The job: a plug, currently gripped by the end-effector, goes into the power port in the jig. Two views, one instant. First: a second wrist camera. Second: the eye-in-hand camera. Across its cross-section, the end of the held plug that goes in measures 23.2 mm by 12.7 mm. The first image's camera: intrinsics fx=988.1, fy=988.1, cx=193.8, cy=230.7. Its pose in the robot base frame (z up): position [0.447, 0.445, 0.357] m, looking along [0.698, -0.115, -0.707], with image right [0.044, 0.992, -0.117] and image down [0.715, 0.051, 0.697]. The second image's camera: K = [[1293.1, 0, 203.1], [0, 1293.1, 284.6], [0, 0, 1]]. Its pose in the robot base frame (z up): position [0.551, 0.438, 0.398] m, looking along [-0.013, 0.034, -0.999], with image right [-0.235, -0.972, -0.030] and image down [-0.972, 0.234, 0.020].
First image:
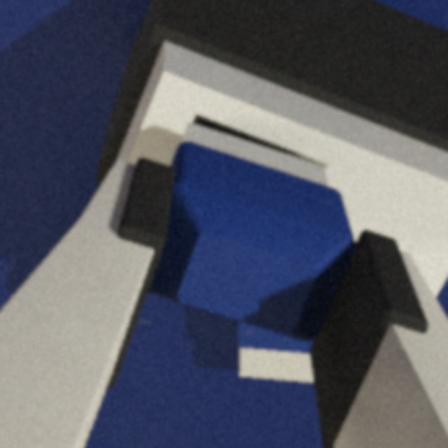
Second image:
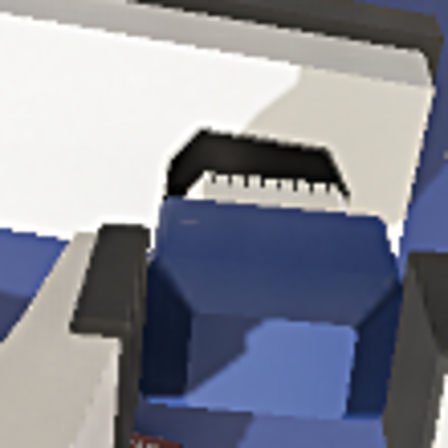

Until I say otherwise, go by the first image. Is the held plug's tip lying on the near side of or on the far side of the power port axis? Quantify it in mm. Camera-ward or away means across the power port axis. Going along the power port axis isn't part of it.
Near side, 2.8 mm
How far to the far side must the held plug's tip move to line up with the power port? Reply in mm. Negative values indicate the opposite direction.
2.8
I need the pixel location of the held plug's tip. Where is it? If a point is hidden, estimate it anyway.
(243, 178)
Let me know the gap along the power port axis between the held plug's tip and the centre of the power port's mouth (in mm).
8.4 mm
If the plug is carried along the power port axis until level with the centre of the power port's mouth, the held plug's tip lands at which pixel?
(239, 160)
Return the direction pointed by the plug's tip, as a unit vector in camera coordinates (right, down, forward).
[0.03, -0.39, 0.92]
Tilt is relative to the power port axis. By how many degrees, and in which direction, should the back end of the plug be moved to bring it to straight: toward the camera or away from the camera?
2°, away from the camera
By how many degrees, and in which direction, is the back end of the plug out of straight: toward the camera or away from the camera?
2°, toward the camera
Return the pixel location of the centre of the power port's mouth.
(246, 174)
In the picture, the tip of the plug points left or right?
right
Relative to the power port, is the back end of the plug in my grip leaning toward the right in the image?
No
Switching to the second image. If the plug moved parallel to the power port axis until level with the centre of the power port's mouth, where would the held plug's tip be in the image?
(268, 204)
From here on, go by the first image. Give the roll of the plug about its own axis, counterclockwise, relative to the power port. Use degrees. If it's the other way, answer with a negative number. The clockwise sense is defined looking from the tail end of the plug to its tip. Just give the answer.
4
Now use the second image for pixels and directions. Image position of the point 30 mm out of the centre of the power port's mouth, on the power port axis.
(240, 273)
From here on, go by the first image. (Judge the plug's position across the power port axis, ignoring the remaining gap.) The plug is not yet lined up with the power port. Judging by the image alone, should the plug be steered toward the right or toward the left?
Toward the right
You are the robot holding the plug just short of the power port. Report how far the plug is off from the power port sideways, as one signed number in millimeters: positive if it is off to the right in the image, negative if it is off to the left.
-0.6 mm
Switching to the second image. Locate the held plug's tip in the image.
(265, 226)
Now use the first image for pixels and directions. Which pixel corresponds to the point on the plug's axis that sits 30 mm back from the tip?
(245, 254)
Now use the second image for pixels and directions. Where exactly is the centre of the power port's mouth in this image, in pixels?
(255, 187)
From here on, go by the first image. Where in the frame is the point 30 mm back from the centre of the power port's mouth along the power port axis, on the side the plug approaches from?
(261, 249)
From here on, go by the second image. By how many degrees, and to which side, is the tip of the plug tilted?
3° to the left
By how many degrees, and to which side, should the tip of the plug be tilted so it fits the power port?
3° to the right
